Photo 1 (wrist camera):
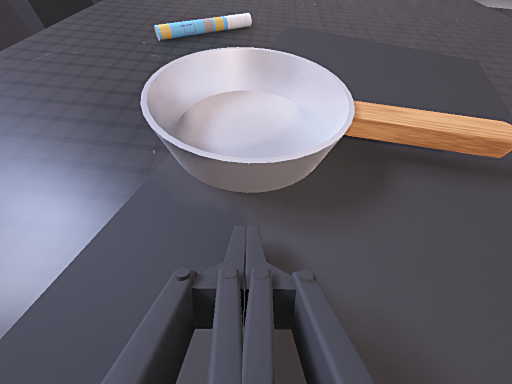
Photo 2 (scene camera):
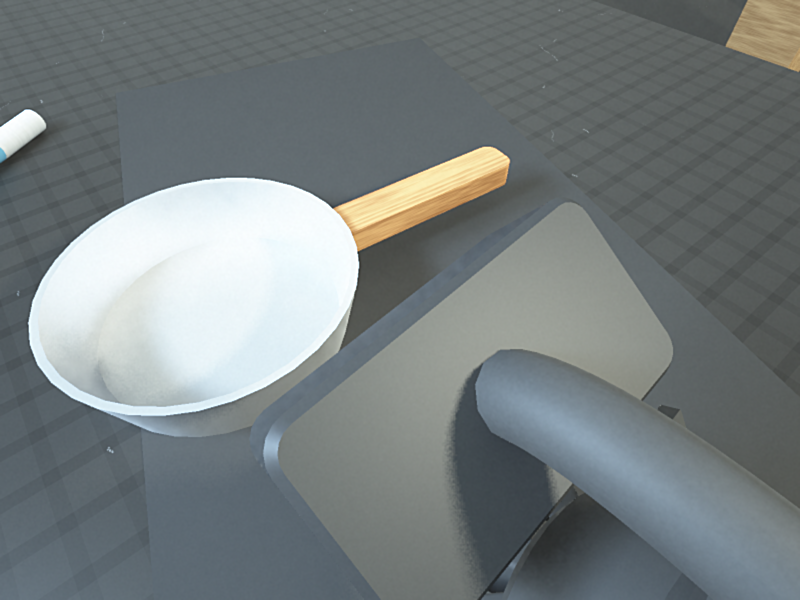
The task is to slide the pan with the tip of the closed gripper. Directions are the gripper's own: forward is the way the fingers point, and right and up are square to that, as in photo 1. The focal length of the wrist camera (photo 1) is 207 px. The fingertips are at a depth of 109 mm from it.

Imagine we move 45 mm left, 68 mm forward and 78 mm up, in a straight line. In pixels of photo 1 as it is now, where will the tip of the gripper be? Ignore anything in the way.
[187, 94]

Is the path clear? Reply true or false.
false

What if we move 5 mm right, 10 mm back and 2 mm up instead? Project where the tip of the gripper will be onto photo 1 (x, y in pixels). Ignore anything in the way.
[256, 248]
